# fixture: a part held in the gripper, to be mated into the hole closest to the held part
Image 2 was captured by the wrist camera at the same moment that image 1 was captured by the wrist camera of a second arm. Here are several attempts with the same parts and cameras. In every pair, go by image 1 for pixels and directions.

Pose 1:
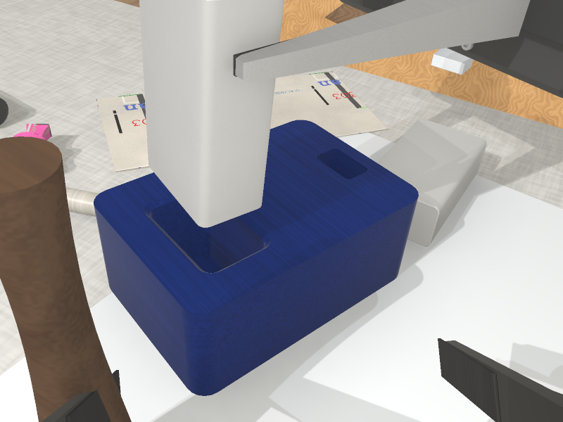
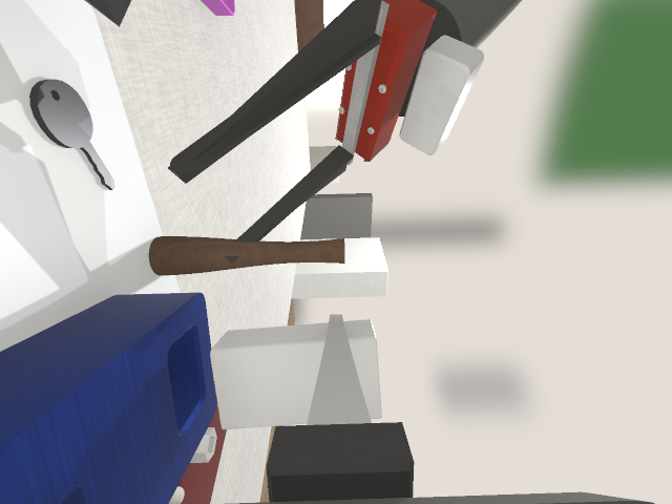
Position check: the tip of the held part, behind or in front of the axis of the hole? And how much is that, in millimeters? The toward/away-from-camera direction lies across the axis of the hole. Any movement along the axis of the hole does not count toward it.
0 mm
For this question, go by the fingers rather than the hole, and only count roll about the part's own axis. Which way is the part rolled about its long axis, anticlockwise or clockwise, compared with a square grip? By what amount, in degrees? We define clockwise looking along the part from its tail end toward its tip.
4° clockwise
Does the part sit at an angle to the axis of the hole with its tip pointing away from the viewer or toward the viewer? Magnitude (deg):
2° away
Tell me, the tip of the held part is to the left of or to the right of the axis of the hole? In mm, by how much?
0 mm
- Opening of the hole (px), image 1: [206, 224]
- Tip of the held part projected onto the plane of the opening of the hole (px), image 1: [205, 223]

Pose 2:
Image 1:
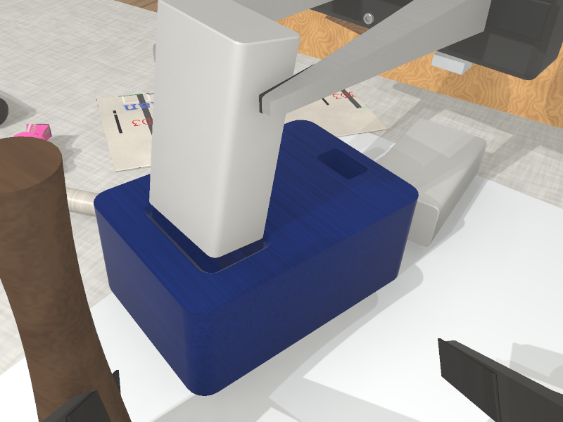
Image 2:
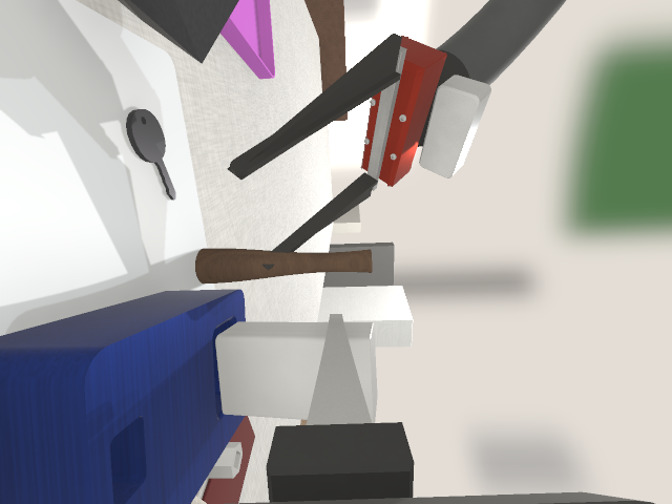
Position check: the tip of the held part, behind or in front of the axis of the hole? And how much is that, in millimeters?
1 mm behind
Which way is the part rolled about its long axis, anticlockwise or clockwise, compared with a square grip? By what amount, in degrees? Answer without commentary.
6° clockwise
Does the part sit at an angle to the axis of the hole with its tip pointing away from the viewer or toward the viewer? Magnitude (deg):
3° toward
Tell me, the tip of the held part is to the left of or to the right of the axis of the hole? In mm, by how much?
0 mm
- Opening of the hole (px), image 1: [206, 224]
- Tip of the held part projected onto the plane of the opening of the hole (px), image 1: [205, 223]
